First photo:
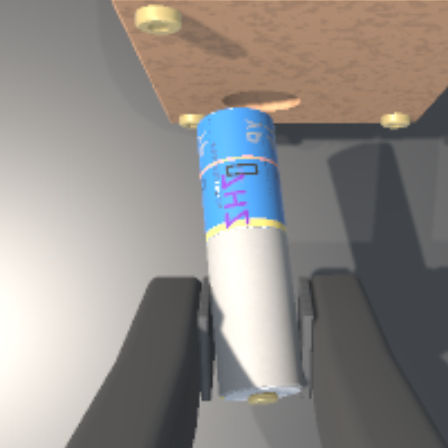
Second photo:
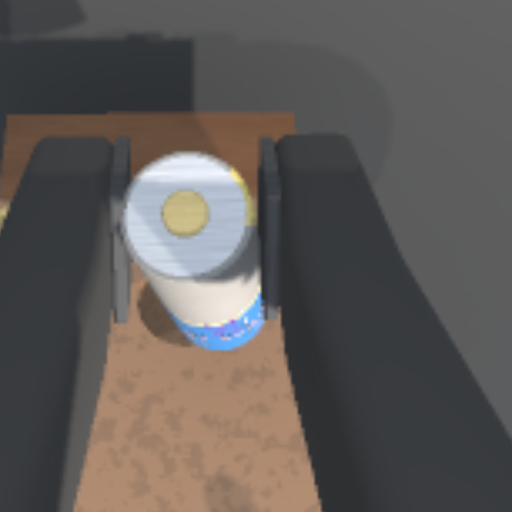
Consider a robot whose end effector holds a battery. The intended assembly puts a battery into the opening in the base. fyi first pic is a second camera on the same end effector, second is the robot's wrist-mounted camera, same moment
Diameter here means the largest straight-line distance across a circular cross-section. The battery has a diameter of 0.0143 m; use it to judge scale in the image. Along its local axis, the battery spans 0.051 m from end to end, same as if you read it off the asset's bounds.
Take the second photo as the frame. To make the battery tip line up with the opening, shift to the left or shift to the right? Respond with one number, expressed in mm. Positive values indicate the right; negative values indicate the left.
-5.0
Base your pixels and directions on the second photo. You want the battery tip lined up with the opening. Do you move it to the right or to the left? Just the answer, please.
left
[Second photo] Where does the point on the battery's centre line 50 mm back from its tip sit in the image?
(185, 215)
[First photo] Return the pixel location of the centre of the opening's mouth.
(261, 101)
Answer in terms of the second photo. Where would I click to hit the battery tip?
(220, 301)
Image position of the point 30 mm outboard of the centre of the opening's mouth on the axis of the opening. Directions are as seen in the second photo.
(184, 197)
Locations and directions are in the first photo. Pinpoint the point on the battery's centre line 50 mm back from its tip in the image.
(262, 394)
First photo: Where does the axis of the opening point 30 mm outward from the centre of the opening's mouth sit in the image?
(262, 258)
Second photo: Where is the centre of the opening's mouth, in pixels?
(186, 299)
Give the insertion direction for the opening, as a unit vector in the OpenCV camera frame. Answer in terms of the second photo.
[-0.03, 0.59, 0.81]
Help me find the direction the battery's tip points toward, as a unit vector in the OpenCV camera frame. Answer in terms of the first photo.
[-0.11, -0.94, 0.32]
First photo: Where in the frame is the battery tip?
(235, 125)
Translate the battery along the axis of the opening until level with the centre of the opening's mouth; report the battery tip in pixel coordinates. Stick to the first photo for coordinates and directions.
(234, 97)
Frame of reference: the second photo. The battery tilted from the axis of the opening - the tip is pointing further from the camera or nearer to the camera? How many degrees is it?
further, 15.4°
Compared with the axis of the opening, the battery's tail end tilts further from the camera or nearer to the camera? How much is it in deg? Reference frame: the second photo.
nearer, 15.4°
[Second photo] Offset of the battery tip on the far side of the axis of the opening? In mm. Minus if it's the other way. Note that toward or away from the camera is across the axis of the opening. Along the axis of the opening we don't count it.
-2.8
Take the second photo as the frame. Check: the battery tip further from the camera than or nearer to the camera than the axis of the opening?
nearer
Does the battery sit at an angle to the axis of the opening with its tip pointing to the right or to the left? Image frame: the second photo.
right
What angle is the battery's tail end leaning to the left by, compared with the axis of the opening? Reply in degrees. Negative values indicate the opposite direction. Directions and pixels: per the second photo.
5.0
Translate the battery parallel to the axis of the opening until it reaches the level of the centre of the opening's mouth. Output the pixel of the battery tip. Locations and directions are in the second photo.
(219, 316)
